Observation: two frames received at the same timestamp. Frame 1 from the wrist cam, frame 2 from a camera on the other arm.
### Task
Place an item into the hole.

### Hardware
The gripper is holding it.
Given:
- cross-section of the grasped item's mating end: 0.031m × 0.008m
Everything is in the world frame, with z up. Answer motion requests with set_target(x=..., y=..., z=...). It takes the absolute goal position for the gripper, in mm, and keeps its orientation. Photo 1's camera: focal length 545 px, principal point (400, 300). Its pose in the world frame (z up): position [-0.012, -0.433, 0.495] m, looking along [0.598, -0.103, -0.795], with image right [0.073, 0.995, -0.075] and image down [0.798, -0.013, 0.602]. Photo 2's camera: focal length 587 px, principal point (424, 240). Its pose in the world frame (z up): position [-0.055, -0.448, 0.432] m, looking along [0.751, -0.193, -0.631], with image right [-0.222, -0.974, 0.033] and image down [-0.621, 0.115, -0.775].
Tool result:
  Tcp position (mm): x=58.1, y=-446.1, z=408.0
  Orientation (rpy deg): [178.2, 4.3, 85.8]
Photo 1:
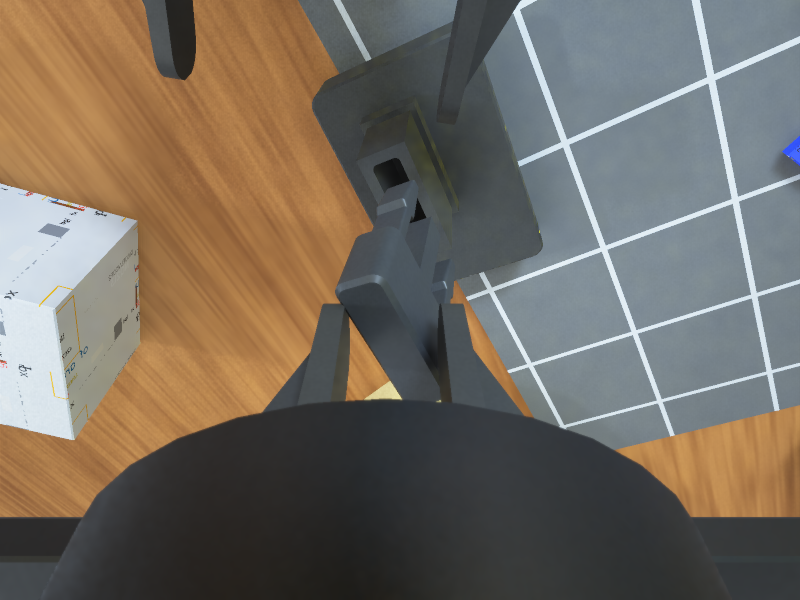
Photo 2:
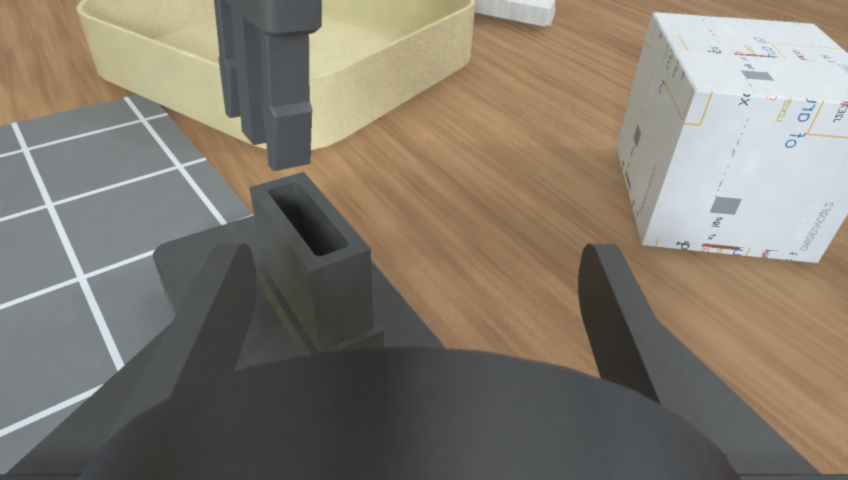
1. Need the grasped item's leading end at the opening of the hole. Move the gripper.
set_target(x=65.1, y=-452.6, z=381.0)
